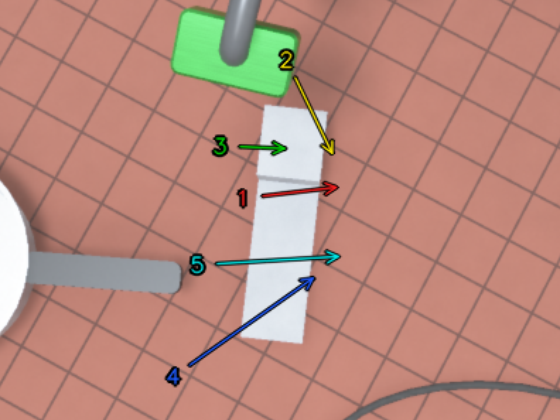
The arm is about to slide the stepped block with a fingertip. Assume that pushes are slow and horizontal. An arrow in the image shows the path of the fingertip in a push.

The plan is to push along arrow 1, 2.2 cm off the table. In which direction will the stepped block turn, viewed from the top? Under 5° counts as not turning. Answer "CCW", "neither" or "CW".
neither
